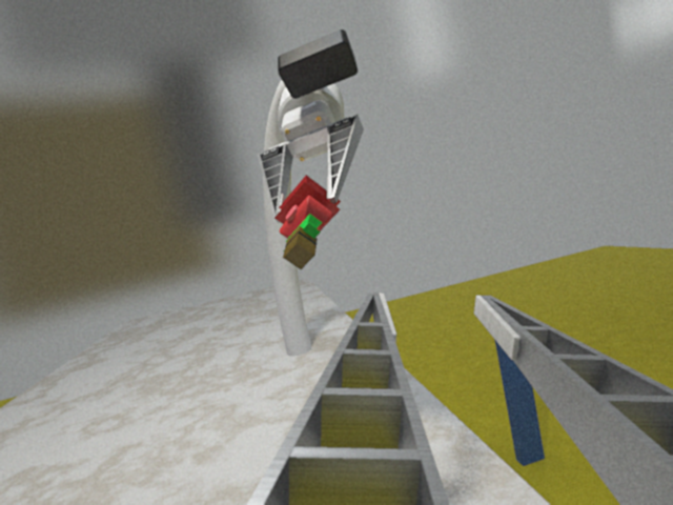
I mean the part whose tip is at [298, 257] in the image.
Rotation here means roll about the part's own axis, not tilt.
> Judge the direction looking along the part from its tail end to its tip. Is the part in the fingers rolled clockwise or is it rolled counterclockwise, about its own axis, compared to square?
Clockwise
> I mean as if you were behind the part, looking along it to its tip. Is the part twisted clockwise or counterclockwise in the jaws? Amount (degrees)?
28.0° clockwise
